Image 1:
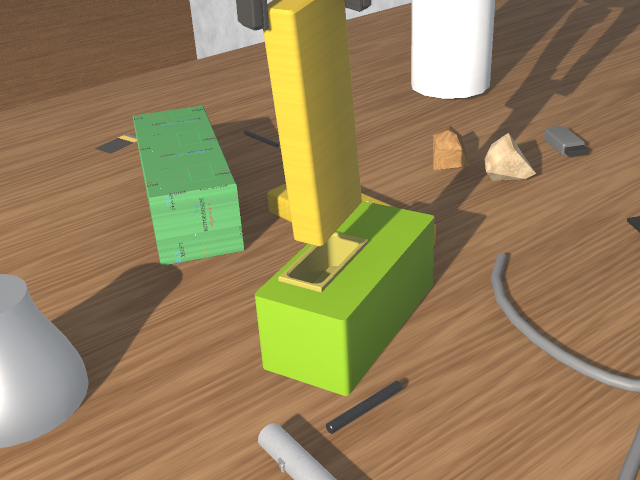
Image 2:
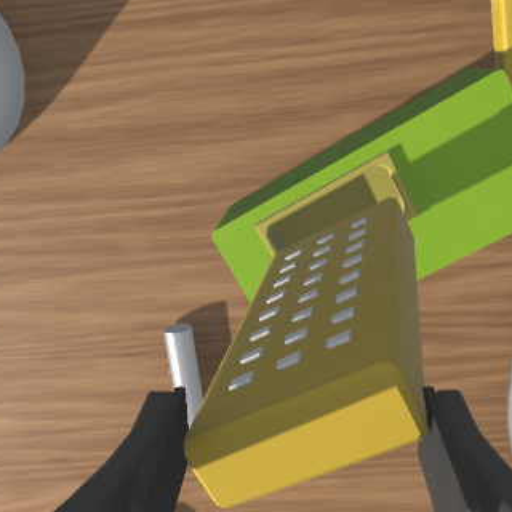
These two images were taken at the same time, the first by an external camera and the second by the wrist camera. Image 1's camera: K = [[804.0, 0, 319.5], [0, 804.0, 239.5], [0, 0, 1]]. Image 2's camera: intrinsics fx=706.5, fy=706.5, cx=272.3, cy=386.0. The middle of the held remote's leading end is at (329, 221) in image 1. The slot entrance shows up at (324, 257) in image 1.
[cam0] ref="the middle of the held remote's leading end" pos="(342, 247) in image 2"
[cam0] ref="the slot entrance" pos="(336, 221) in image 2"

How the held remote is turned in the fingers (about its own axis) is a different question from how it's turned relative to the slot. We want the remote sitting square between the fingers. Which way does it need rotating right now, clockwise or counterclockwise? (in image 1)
It needs rotating clockwise, by 27.3°.

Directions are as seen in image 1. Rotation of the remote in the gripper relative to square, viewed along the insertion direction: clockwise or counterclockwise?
Counterclockwise

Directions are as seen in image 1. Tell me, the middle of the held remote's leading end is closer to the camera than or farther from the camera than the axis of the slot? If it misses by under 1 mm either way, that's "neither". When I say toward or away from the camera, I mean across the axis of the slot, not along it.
Closer

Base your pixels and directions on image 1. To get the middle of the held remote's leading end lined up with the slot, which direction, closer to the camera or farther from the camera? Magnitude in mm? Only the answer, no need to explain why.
Farther, 2 mm

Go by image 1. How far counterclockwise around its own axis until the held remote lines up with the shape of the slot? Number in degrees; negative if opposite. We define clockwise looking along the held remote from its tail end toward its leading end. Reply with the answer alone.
+1.3

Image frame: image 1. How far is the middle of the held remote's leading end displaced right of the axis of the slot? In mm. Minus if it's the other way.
+3

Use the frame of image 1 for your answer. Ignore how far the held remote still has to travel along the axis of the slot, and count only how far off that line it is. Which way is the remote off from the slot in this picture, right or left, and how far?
Right, 3 mm

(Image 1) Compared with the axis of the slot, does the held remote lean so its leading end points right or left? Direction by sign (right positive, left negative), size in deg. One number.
+3.0

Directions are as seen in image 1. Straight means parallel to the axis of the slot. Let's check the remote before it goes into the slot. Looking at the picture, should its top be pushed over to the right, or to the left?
Right

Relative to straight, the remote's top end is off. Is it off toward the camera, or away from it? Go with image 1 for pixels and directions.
toward

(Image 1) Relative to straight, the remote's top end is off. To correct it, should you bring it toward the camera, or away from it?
away
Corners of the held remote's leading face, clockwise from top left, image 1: (336, 197), (360, 203), (320, 247), (296, 240)
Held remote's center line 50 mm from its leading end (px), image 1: (319, 135)
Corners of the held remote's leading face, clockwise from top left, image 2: (276, 255), (392, 199), (410, 239), (296, 291)
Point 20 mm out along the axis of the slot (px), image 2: (337, 234)
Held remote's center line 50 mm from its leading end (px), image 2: (329, 303)
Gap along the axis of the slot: 23 mm
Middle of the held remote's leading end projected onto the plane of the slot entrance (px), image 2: (340, 231)
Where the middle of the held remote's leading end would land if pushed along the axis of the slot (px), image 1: (331, 259)

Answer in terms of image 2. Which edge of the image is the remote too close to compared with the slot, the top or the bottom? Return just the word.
bottom
